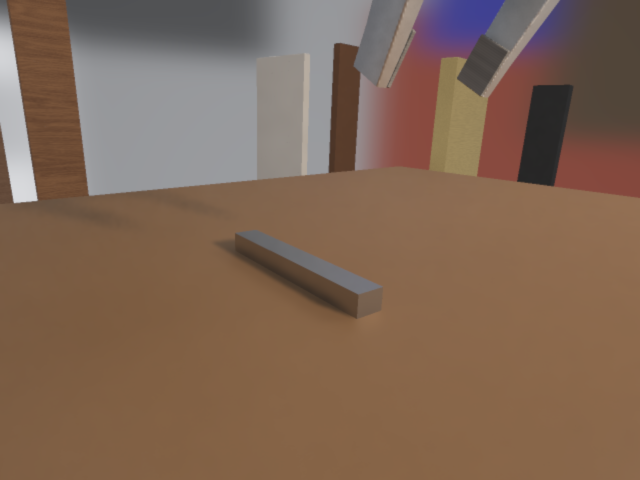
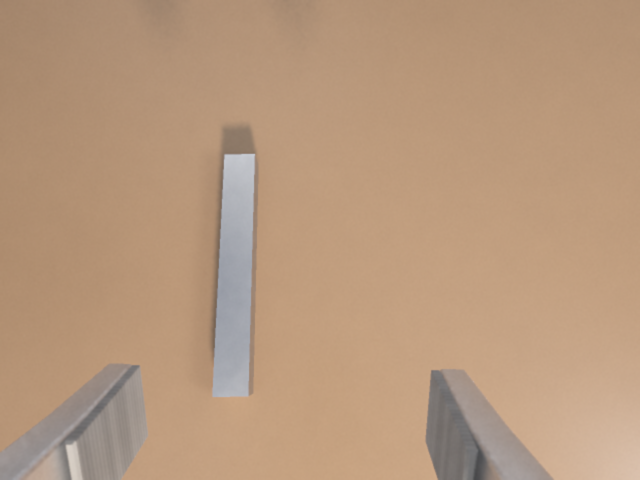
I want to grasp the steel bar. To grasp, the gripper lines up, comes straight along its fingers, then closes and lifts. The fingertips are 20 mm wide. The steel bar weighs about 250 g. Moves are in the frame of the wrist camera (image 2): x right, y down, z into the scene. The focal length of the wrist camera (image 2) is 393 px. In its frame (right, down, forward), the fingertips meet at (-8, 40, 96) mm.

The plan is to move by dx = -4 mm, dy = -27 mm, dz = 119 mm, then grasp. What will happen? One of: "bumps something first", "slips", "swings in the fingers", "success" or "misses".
bumps something first

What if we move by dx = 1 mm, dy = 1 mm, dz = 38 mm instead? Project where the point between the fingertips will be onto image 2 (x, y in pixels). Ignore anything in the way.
(298, 358)

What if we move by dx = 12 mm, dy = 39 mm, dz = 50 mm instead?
(330, 451)
